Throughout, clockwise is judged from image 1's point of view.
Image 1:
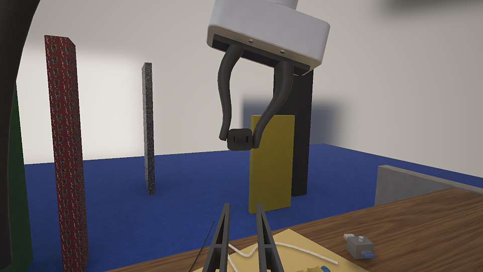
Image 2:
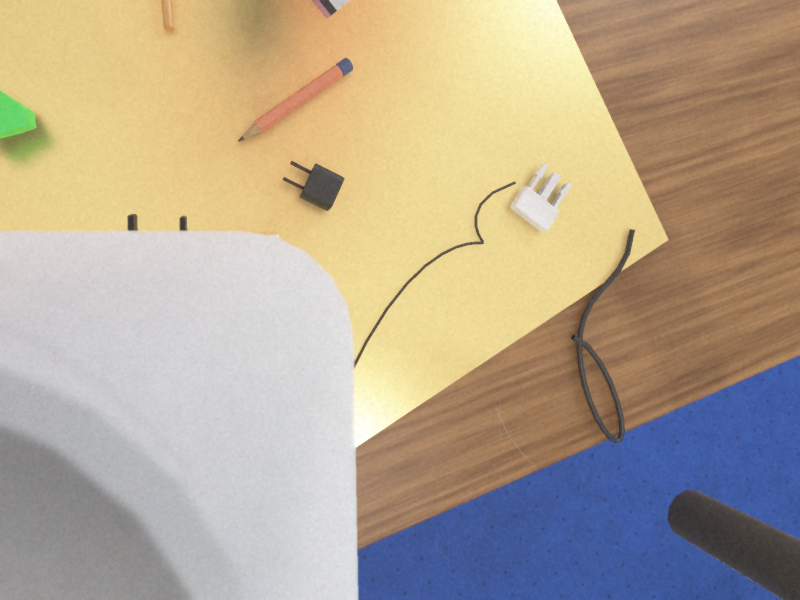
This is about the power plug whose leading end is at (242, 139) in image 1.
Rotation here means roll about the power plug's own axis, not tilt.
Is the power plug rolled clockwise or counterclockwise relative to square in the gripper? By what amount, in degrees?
counterclockwise, 16 degrees
